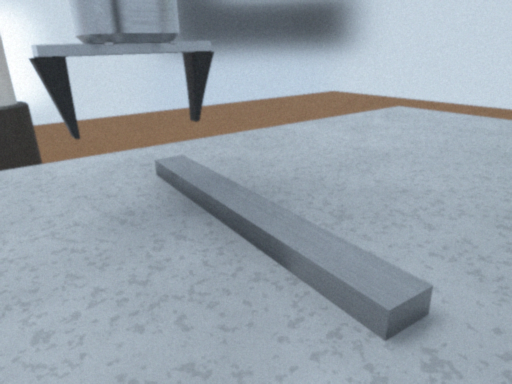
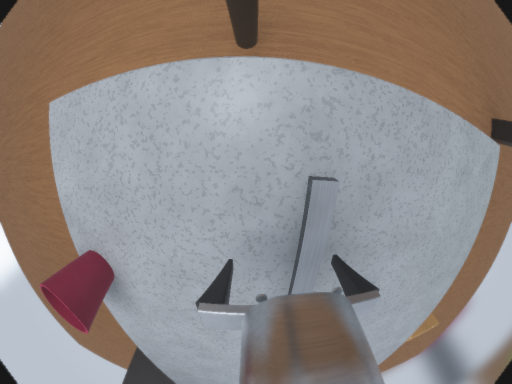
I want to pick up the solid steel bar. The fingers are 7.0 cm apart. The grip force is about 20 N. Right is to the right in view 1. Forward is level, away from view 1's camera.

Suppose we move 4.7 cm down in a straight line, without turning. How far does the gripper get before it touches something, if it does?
About 3.5 cm
